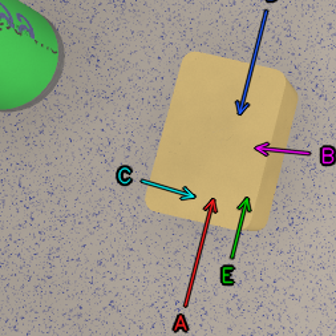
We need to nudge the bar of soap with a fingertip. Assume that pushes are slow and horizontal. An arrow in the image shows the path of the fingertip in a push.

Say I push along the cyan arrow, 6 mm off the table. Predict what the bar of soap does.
It slides, and turns counterclockwise by about 20° (seen from above).
